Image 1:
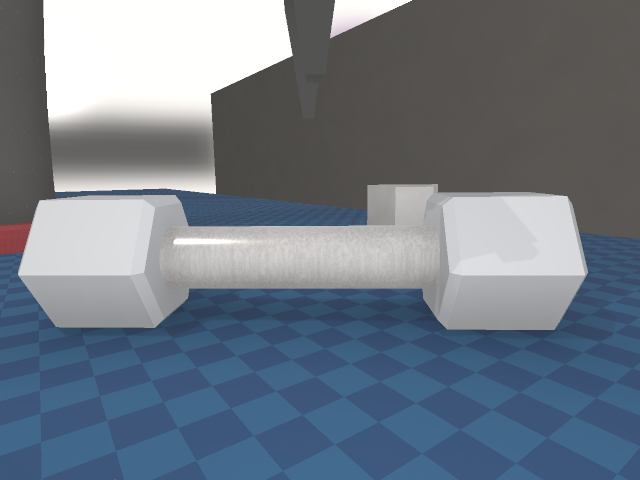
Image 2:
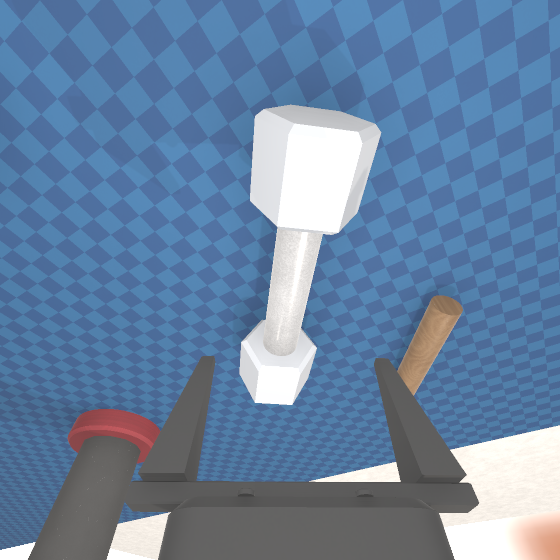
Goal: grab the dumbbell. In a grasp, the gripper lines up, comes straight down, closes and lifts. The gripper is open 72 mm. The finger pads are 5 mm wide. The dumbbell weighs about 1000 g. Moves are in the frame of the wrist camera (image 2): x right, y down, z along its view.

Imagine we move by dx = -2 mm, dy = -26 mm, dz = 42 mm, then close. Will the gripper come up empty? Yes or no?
Yes

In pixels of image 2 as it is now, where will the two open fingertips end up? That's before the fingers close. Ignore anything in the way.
[227, 296] and [350, 298]
